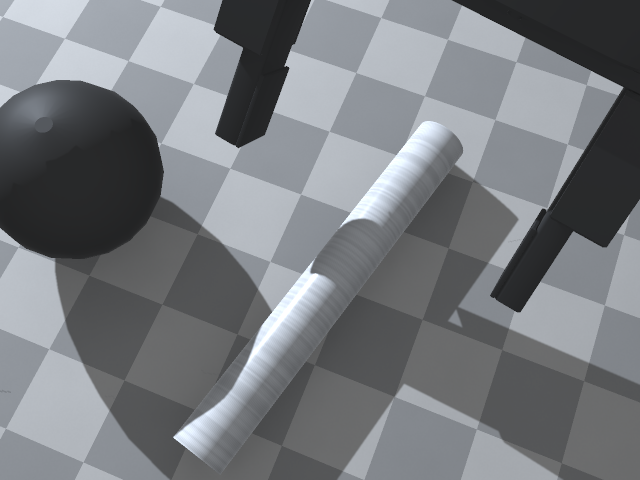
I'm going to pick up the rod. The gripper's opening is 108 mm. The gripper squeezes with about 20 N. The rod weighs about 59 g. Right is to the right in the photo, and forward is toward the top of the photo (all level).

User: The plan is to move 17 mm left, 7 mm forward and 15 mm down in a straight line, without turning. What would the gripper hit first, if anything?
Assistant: Nothing
